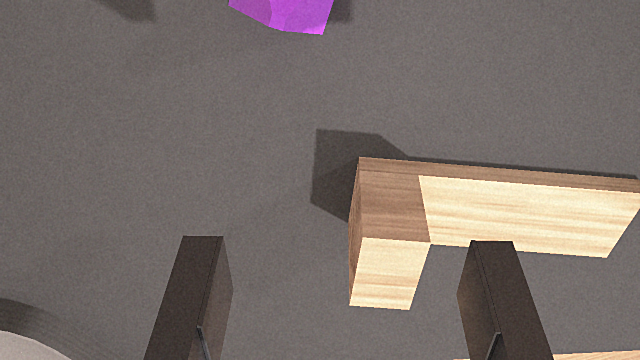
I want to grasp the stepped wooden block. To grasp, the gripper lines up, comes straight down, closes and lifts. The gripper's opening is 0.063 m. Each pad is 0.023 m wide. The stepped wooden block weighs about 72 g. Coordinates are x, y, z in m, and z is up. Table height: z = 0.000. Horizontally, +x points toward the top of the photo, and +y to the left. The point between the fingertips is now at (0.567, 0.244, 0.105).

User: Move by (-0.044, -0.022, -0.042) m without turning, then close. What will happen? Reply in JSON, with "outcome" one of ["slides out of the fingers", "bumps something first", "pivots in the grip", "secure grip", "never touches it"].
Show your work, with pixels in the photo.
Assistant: Open fingertips: (317, 255) and (481, 258)
Their height above the table: 0.063 m
Way in: clear.
Between the pads: nothing. They close 0.010 m short of it.
Answer: {"outcome": "never touches it"}
